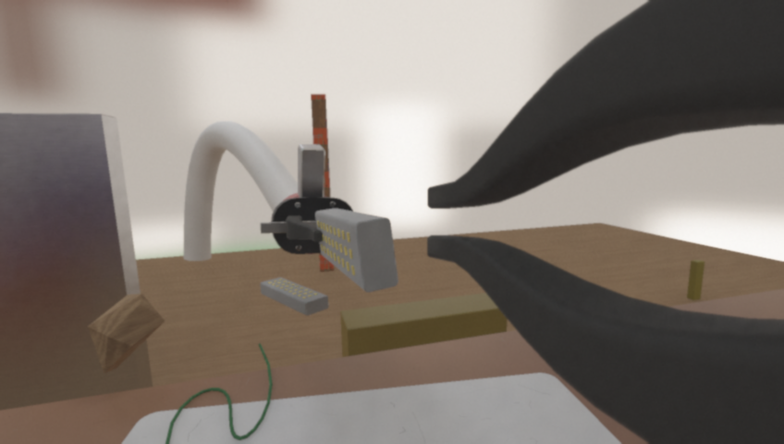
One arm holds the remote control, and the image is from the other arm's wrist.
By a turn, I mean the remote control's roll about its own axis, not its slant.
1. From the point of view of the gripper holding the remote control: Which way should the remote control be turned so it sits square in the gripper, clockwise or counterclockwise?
counterclockwise
